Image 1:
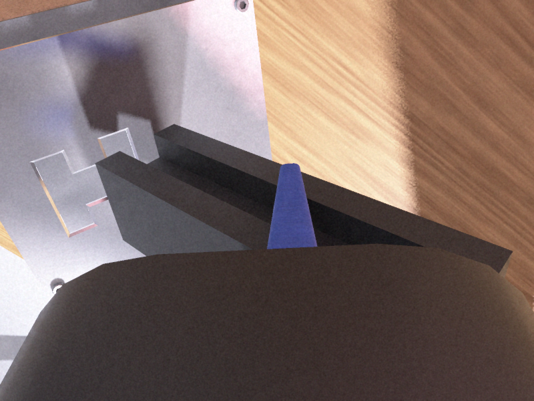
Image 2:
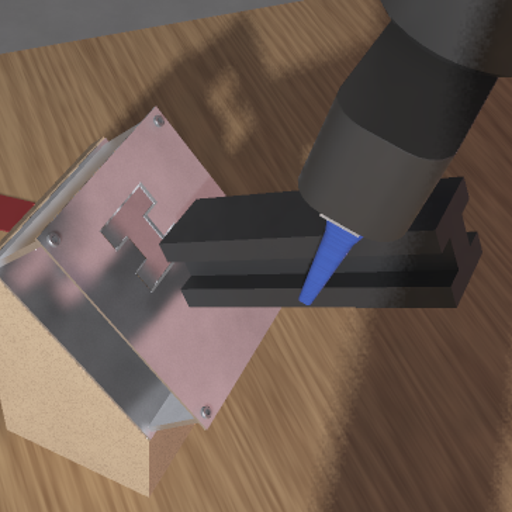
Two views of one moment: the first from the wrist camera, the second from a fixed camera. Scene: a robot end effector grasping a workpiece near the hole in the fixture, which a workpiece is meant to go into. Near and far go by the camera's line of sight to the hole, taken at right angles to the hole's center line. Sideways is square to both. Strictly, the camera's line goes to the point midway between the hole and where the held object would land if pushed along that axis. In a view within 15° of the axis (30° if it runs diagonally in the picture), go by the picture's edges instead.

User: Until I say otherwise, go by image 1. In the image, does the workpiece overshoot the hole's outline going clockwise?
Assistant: Yes.
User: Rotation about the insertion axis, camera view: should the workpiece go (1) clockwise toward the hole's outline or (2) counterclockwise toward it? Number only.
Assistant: 2
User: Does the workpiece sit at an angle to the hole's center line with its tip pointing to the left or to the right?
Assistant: Left
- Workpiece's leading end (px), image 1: x=148, y=182
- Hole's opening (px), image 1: x=97, y=184
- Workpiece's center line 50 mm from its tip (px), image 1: x=241, y=230
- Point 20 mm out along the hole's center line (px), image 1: x=111, y=208
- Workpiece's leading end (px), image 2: x=192, y=252
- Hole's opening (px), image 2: x=146, y=236
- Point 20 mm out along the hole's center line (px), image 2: x=174, y=224
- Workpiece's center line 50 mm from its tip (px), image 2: x=290, y=248
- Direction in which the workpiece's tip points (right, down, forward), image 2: [-0.80, -0.03, 0.60]
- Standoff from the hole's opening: 15.2 mm
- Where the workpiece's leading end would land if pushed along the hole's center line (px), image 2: x=170, y=261
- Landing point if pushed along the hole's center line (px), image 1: x=136, y=165
